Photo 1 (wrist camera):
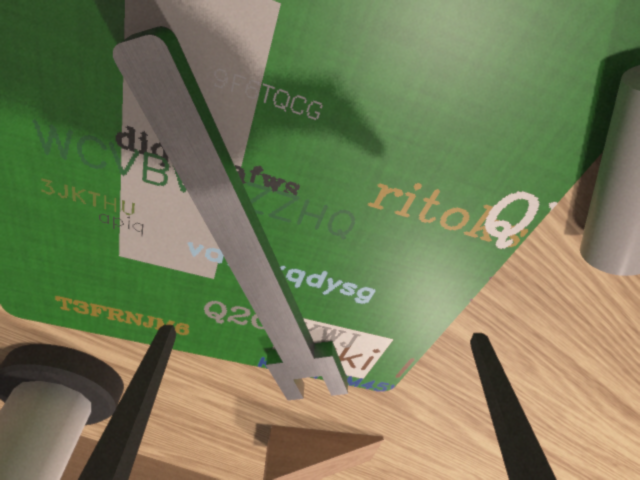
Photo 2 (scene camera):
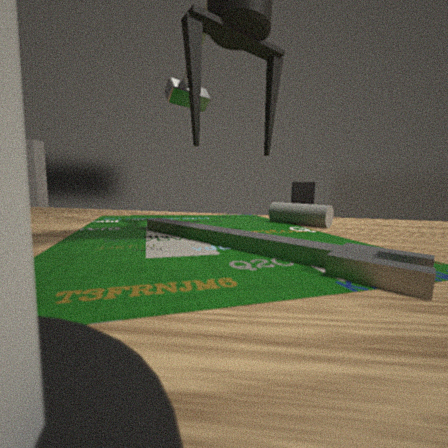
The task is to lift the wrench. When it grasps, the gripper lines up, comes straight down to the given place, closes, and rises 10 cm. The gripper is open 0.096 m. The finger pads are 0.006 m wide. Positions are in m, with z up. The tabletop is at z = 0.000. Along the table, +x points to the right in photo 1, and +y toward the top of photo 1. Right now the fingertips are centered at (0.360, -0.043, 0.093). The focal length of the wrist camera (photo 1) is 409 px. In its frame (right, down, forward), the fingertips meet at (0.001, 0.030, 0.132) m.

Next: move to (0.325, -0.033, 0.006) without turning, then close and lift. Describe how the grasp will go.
It swings in the fingers, since they grip too far from its center of mass.
